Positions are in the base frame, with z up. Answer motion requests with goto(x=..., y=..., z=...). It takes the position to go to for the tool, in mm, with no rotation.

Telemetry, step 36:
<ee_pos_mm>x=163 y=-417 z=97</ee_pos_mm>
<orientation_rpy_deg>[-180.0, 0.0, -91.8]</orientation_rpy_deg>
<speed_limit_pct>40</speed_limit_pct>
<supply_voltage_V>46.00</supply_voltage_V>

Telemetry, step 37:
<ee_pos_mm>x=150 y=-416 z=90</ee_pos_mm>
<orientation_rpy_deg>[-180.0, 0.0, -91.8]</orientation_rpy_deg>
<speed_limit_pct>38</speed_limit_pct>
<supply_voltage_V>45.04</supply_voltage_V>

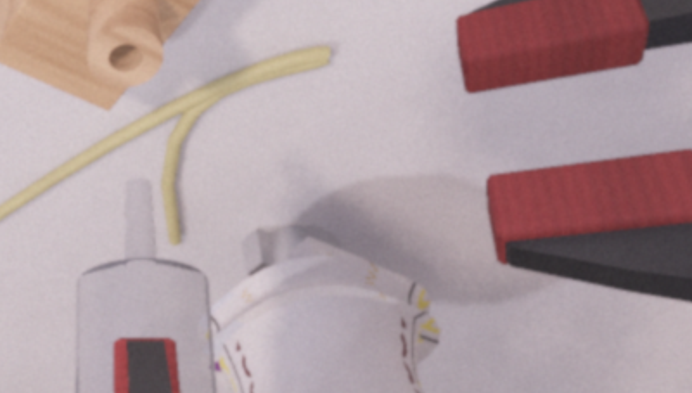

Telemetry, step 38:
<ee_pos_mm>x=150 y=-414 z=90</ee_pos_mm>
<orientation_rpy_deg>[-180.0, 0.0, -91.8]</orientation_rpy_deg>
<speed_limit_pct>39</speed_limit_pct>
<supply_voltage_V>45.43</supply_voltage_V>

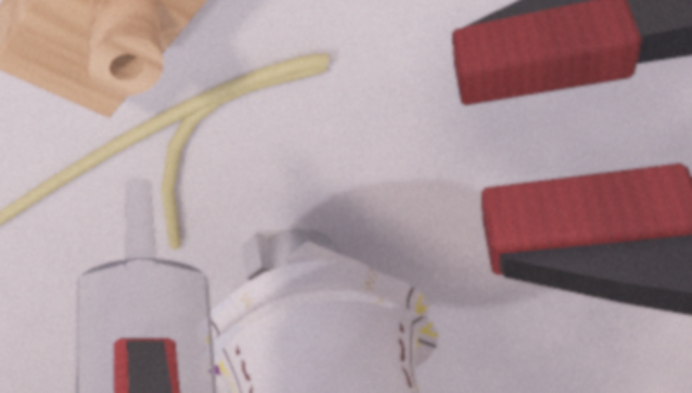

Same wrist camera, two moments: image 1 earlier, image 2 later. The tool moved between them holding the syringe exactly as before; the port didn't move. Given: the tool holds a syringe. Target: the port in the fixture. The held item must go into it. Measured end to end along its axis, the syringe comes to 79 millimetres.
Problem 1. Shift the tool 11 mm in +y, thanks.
goto(x=150, y=-403, z=90)
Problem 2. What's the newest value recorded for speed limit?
39%
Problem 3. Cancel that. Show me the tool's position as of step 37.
x=150 y=-416 z=90
